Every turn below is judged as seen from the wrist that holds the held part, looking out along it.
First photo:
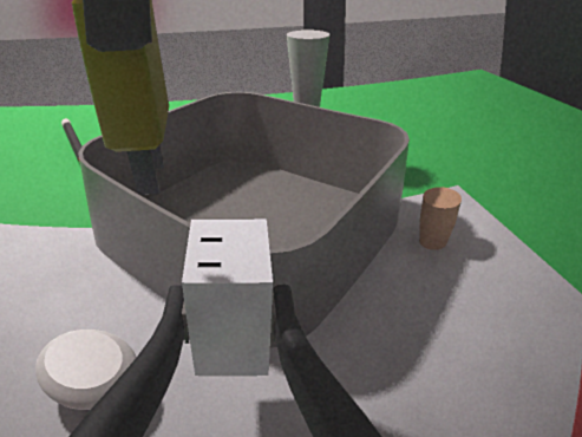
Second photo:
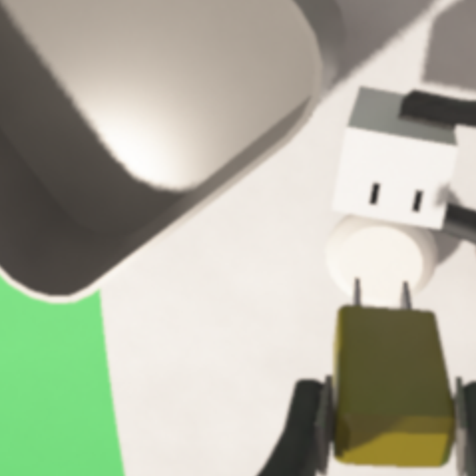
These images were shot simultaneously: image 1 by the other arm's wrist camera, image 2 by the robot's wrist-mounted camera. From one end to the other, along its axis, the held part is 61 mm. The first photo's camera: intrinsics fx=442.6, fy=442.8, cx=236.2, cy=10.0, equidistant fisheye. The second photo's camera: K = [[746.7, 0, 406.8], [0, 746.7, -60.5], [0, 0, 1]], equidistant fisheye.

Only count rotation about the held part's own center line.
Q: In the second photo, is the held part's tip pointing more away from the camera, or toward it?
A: away
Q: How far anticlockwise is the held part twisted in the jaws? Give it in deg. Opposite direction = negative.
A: -8.1
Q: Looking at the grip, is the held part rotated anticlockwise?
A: no
